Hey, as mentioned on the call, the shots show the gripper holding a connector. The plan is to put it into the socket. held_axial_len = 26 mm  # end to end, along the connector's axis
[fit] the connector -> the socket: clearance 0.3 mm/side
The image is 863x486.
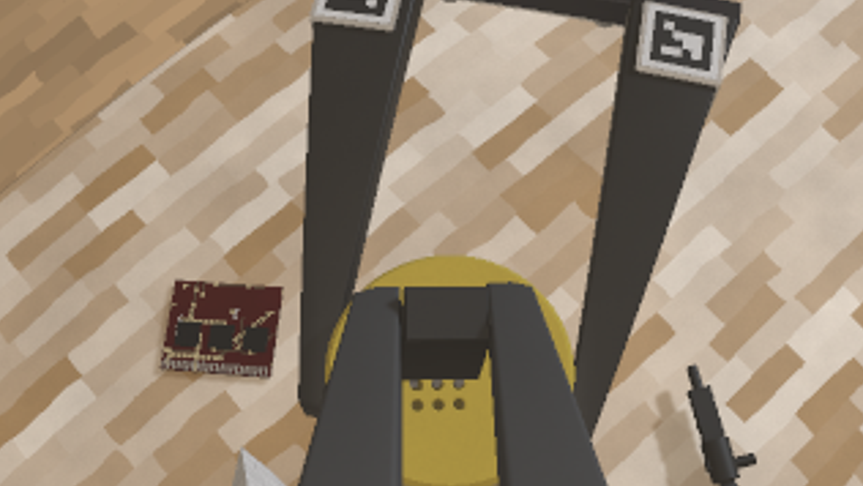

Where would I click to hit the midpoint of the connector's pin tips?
(435, 372)

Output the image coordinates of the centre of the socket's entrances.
(437, 394)

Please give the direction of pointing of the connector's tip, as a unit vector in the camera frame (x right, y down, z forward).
[-0.07, 0.26, 0.96]

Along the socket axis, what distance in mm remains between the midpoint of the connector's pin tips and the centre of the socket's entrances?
12 mm

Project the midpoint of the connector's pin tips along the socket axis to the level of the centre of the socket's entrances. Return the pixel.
(437, 394)

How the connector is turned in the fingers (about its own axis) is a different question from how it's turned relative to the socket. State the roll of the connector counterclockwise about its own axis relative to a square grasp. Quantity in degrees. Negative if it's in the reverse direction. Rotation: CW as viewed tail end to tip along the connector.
0

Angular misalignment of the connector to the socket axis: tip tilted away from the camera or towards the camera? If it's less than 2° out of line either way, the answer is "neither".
neither

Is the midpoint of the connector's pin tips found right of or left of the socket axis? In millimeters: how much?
0 mm

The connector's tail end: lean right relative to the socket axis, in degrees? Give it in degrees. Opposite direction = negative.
5

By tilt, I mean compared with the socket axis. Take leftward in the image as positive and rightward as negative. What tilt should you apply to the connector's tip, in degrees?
-5°
